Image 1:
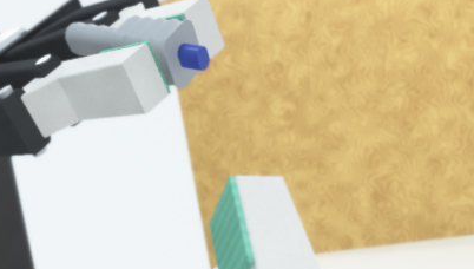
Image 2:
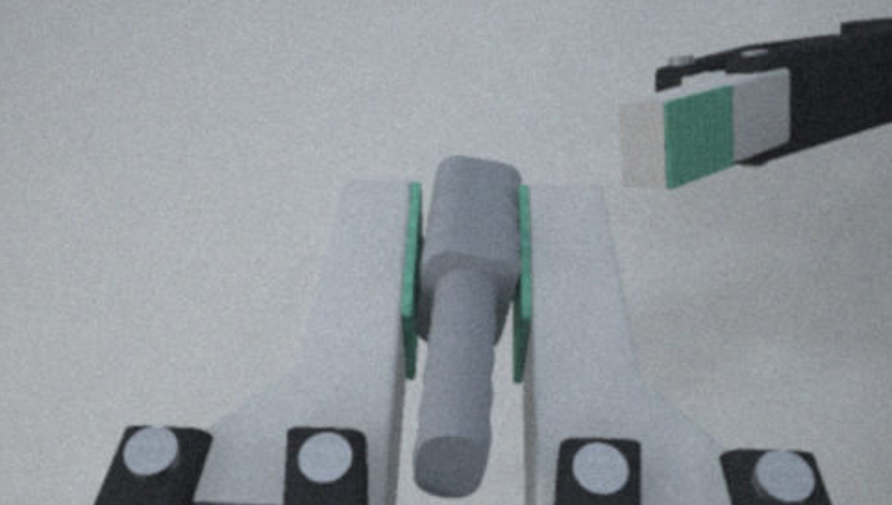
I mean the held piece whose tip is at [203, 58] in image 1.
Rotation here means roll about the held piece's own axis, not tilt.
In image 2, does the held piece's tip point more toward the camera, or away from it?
Away

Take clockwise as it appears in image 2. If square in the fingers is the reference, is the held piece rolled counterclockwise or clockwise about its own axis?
Clockwise
